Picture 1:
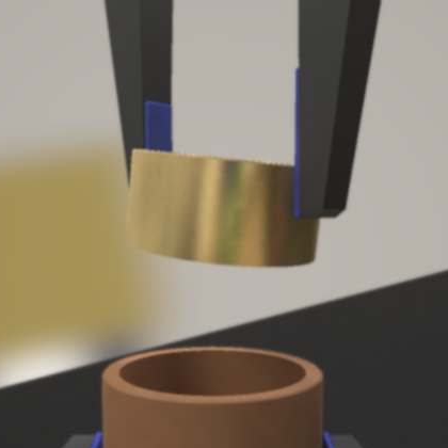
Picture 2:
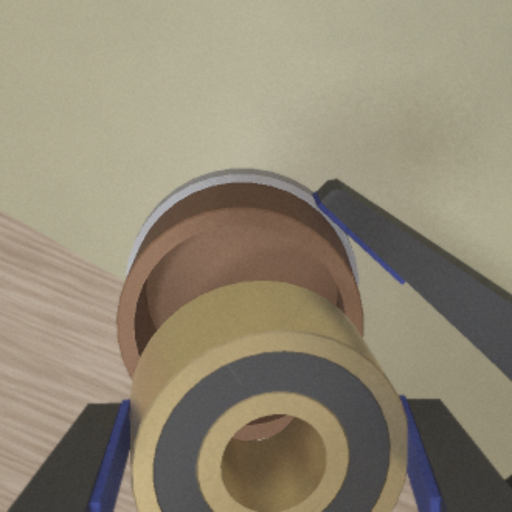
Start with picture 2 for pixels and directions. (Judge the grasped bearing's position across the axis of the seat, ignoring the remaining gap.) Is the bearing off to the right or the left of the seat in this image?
The right
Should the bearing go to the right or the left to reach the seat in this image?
The left
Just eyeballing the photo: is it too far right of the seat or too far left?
It's too far right.
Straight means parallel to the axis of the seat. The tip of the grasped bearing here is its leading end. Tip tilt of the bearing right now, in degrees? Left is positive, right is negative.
+9°
